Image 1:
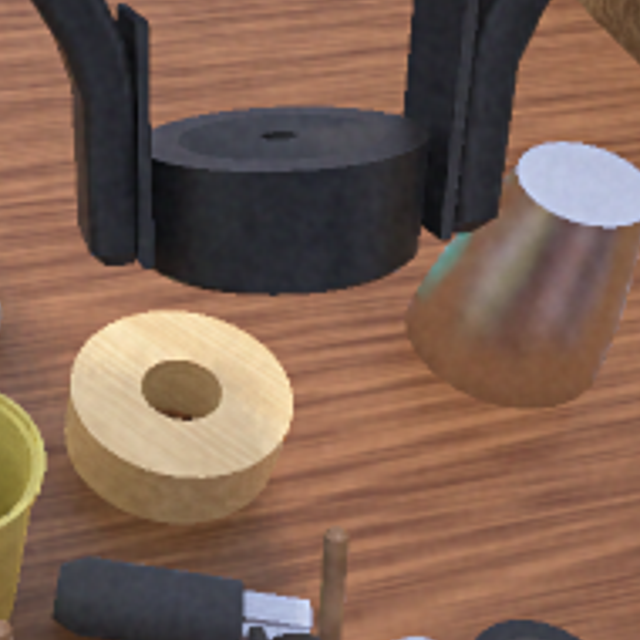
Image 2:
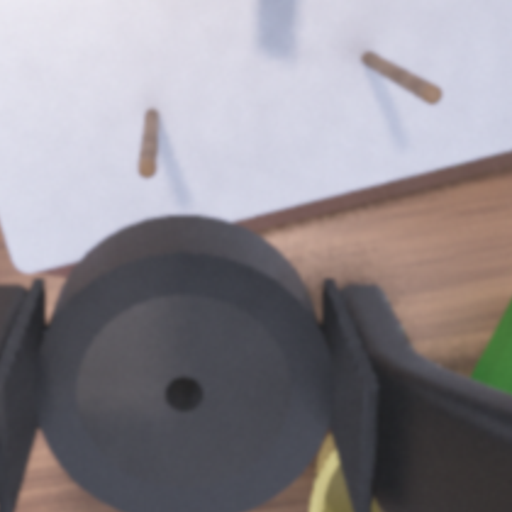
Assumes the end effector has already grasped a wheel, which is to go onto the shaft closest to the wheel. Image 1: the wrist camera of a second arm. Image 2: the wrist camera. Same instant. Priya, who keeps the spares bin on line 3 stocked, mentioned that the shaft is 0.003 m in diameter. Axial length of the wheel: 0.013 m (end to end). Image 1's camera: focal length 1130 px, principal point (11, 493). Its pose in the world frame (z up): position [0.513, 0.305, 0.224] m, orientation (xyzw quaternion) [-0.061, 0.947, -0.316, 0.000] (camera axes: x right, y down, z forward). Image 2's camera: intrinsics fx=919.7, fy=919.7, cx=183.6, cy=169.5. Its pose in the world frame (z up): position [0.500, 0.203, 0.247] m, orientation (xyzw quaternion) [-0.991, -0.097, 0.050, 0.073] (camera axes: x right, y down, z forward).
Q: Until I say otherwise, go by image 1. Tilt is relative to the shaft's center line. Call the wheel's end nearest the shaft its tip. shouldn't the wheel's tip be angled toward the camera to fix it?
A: no
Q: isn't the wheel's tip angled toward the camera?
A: yes
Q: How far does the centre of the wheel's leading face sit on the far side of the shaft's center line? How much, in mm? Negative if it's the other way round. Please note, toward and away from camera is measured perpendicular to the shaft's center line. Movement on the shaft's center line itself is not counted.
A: 11.1
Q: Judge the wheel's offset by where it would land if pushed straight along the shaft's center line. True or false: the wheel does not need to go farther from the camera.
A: True
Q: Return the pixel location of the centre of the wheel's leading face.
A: (275, 251)
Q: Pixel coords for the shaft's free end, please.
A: (336, 529)
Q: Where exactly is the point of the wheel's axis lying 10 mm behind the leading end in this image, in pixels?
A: (278, 166)
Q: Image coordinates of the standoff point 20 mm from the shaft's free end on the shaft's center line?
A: (346, 383)
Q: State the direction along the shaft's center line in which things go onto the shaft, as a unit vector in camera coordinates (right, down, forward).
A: [0.09, 0.85, 0.51]
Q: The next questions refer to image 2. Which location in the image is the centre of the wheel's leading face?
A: (184, 338)
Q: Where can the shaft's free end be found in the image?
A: (147, 170)
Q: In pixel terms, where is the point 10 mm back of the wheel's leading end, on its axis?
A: (184, 378)
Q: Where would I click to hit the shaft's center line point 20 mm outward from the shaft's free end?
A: (143, 206)
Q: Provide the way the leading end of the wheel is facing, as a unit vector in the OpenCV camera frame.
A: [0.00, -0.26, 0.96]
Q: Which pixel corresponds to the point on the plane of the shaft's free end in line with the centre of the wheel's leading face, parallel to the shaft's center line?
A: (180, 252)
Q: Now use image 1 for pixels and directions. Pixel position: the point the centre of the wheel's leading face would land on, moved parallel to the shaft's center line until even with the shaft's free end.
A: (268, 481)
